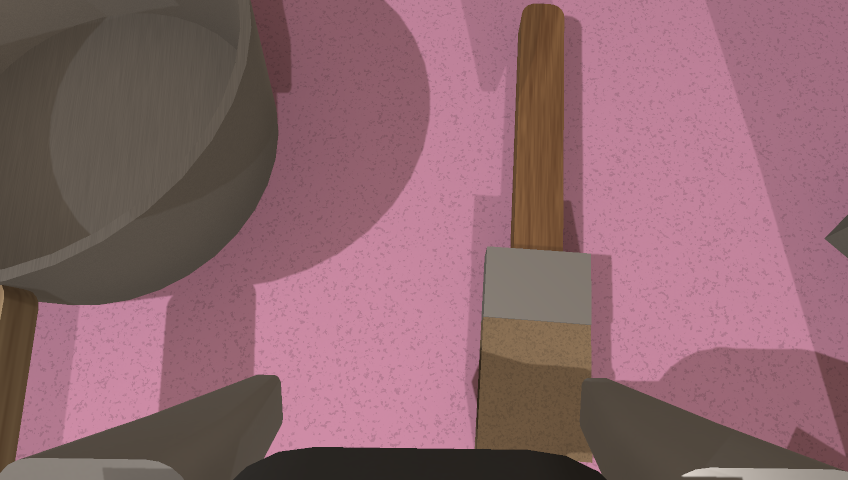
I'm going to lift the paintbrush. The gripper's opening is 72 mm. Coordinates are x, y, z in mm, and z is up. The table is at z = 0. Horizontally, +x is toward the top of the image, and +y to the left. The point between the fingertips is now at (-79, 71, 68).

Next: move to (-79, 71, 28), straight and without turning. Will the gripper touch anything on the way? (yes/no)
no

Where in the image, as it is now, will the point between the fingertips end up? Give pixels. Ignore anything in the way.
(432, 407)

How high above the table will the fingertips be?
28 mm
